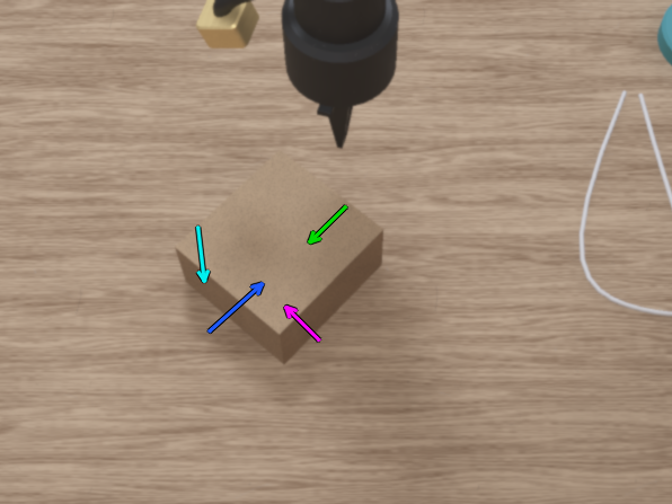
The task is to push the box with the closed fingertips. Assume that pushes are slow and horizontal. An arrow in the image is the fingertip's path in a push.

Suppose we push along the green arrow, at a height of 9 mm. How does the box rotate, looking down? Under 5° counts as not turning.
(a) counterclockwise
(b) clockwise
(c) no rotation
c
